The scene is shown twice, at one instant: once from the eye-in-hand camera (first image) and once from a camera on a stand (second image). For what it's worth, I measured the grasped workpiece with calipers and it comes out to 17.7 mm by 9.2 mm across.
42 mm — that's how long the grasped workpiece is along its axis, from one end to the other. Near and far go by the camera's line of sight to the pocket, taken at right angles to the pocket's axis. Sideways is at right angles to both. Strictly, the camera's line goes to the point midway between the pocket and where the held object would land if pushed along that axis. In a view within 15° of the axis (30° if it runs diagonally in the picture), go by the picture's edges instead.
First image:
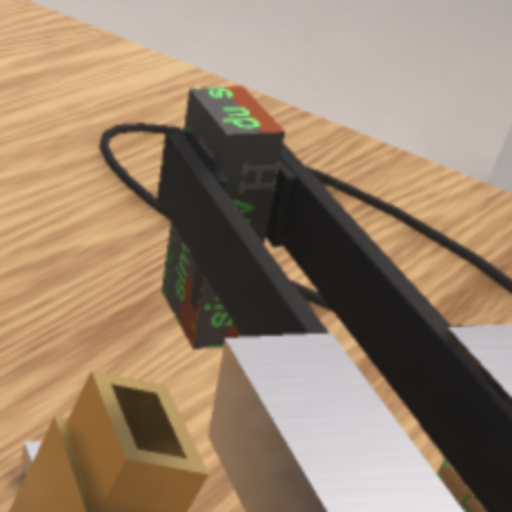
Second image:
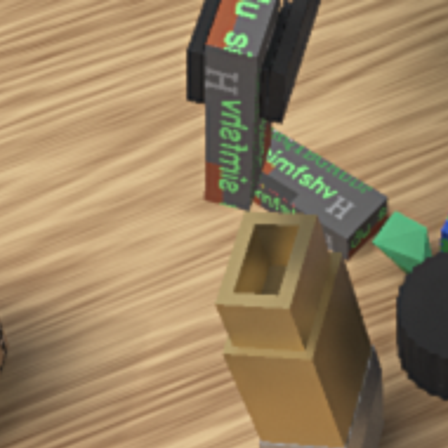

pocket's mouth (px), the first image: (147, 419)
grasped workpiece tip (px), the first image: (201, 317)
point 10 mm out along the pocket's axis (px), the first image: (168, 380)
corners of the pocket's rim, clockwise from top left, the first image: (110, 383), (156, 392), (187, 458), (137, 449)
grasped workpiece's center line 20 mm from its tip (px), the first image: (216, 224)
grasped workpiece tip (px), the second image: (238, 171)
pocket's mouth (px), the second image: (266, 259)
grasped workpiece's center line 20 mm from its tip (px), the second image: (240, 101)
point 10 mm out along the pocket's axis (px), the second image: (254, 227)
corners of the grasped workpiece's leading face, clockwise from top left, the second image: (227, 132), (271, 143), (249, 211), (204, 200)
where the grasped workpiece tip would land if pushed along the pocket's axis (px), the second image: (269, 256)
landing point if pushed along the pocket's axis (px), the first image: (146, 421)
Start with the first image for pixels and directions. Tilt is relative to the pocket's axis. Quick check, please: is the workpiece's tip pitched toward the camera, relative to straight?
No
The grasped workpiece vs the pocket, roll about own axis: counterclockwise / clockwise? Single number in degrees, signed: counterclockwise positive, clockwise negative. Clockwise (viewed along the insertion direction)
0
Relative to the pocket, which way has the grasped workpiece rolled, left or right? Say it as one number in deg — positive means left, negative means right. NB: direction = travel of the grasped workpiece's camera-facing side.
0
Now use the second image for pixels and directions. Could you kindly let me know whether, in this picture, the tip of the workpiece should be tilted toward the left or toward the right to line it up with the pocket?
The tip should be tilted toward the right.
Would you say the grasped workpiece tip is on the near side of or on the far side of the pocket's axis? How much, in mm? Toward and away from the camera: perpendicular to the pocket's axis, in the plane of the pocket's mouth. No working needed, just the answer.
0.4 mm to the far side
